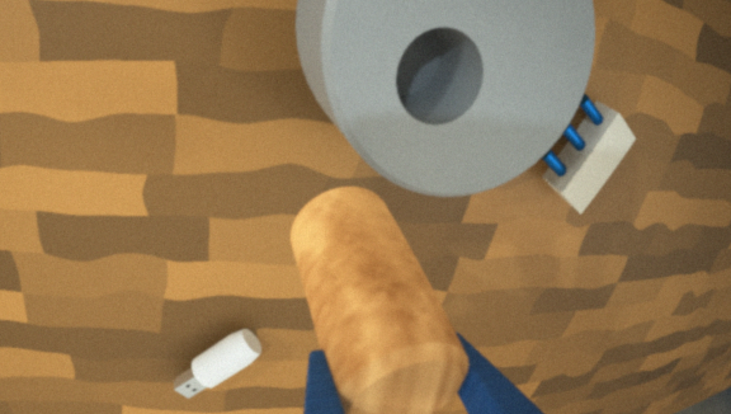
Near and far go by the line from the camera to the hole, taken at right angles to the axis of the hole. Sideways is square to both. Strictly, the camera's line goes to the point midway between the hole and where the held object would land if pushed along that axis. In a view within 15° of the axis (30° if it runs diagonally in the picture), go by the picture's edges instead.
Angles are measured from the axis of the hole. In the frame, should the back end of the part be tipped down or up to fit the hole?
up
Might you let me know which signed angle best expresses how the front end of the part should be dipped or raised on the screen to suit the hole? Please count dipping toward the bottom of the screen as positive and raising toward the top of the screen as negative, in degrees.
+3°
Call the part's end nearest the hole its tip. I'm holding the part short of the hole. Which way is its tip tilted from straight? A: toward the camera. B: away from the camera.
A
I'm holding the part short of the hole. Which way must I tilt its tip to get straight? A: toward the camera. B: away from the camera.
B
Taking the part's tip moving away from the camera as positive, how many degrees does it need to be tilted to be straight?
3°
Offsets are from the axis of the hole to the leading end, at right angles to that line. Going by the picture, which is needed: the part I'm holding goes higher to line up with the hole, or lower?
higher
